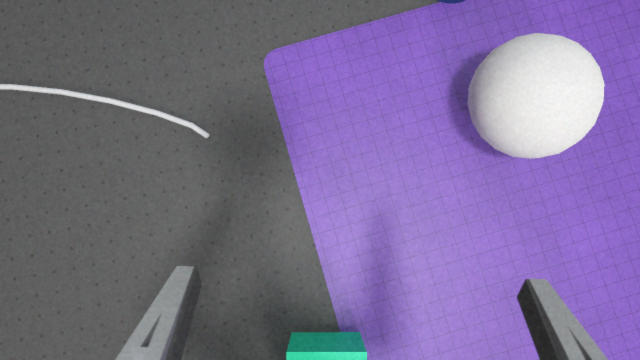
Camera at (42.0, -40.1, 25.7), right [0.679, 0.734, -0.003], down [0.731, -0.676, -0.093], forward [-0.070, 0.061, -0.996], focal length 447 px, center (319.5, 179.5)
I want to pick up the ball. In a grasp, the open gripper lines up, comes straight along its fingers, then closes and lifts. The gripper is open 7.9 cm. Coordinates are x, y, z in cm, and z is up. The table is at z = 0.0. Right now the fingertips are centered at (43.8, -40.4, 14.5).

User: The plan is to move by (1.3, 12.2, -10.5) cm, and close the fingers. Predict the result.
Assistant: It's held firmly, and lifts cleanly.

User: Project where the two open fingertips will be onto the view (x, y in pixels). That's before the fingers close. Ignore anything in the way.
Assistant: (459, 100) and (618, 105)
